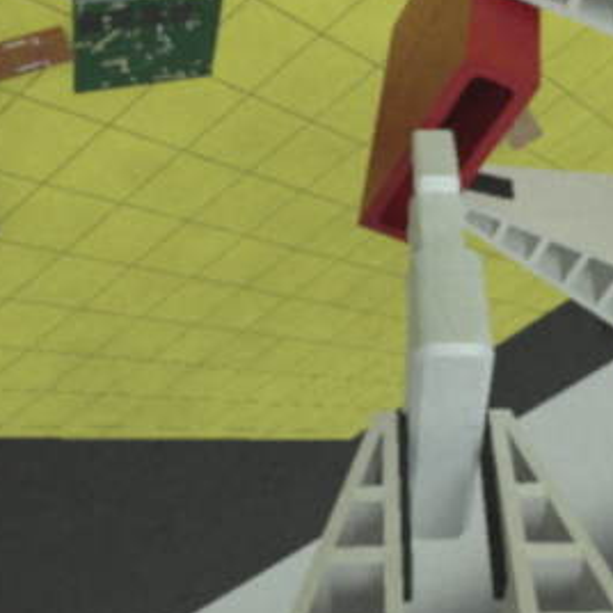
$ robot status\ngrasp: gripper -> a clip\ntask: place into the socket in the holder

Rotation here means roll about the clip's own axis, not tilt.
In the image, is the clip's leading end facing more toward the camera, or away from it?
away
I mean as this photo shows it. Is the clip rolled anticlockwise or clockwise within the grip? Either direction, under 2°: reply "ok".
ok
